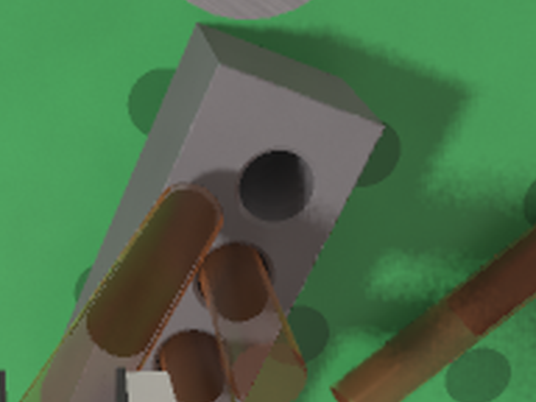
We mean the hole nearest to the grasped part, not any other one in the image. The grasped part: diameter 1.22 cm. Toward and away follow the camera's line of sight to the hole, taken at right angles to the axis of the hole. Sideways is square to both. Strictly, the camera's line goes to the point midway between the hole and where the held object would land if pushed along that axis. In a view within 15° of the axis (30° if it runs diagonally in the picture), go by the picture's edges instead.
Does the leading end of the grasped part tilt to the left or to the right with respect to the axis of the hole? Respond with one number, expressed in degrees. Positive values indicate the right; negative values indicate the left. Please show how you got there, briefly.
Leading end at [191, 211]
50 mm back along its center line: [96, 363]
If it were straight, that would be at [230, 335]
The difference has a component of 135.9 px to the left
At about 7.07 px/mm, that's 135.9 / 7.07 = 19.2 mm
Its back end leans asin(19.2 / 50) = 23° that way, so its leading end points to the right
Final answer: 23
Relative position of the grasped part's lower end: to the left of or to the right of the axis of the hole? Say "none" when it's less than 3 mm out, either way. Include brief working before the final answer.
Leading end at [191, 211], hole at [277, 188]
Gap along the axis ≈ 8.0 mm
Pushed straight in, it lands at [186, 196]
Its miss has a component of 87.3 px to the left
Scale that way ≈ 5.61 px/mm
Offset = 87.3 / 5.61 = 15.6 mm
Final answer: left
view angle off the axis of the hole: 22°
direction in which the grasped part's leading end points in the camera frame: [0.37, -0.52, 0.77]
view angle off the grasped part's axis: 31°
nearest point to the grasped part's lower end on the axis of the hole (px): [285, 203]
